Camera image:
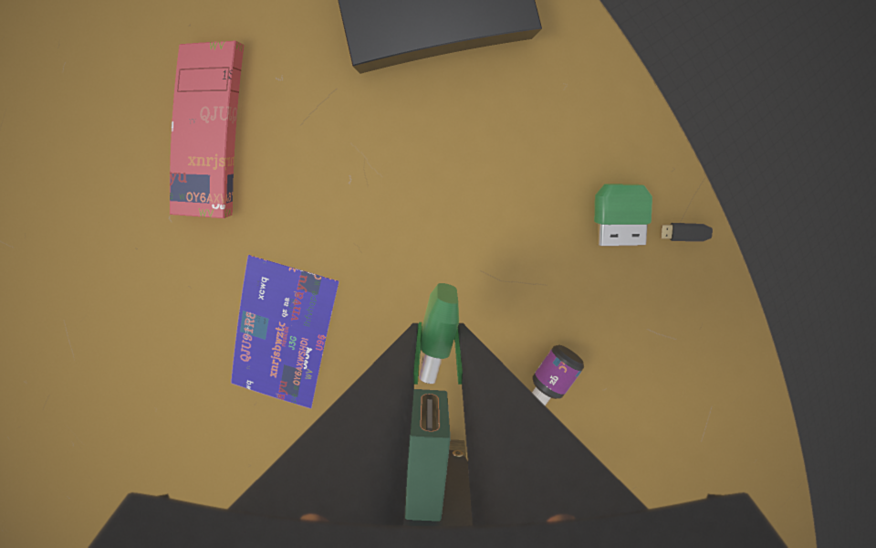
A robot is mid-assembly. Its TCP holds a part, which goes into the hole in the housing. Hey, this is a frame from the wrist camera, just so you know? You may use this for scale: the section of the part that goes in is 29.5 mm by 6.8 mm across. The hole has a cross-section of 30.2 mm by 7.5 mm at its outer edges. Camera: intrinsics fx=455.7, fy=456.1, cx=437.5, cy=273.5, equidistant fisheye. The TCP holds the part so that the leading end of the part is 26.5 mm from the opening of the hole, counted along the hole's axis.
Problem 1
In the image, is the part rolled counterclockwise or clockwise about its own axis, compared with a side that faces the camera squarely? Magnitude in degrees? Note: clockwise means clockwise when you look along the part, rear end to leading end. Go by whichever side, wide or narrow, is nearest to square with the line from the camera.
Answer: 5.8° counterclockwise
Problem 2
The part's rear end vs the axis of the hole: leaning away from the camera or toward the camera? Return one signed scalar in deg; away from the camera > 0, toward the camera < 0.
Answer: 0.0
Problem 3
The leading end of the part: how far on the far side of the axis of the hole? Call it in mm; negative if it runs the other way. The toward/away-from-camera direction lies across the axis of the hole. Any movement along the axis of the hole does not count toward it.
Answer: -5.8
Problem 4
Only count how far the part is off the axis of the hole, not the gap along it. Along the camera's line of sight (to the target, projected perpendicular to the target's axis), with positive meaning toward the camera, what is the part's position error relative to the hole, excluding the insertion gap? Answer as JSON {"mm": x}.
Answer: {"mm": 5.8}
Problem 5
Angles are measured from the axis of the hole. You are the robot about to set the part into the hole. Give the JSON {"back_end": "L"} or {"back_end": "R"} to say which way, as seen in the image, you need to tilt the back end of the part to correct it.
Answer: {"back_end": "L"}
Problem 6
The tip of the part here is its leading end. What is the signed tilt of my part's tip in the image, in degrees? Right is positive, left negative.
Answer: -9.5°
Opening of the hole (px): (429, 411)
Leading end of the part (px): (428, 365)
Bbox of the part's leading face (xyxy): [418, 348, 436, 385]
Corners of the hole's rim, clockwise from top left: (422, 394), (437, 394), (438, 431), (421, 430)
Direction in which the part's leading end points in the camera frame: [-0.24, 0.93, 0.27]
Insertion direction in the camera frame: [-0.07, 0.96, 0.28]
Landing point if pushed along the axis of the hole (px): (424, 418)
